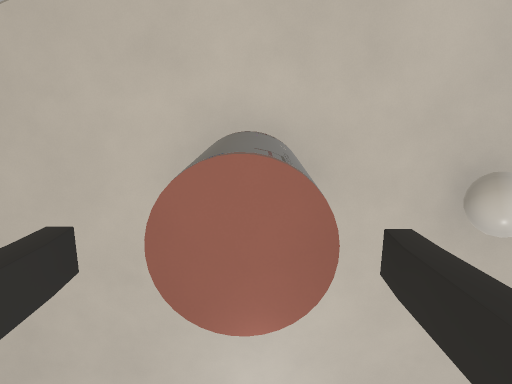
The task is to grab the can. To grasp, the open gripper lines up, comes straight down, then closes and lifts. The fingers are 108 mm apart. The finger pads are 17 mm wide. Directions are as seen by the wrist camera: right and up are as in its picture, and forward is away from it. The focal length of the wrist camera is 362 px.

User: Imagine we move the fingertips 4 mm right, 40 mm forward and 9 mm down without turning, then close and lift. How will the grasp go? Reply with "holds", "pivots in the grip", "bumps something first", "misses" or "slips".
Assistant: holds

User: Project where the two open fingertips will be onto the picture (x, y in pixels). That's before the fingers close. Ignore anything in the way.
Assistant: (128, 255) and (361, 257)

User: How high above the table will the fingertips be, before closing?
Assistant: 82 mm

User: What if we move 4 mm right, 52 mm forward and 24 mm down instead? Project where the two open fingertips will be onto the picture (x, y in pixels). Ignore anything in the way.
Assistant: (135, 281) and (352, 283)

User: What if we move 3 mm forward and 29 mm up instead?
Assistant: (80, 168) and (378, 170)

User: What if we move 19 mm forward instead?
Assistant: (99, 242) and (366, 244)

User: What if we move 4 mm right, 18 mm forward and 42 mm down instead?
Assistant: (108, 347) and (376, 349)

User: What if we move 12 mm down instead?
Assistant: (76, 283) and (382, 285)
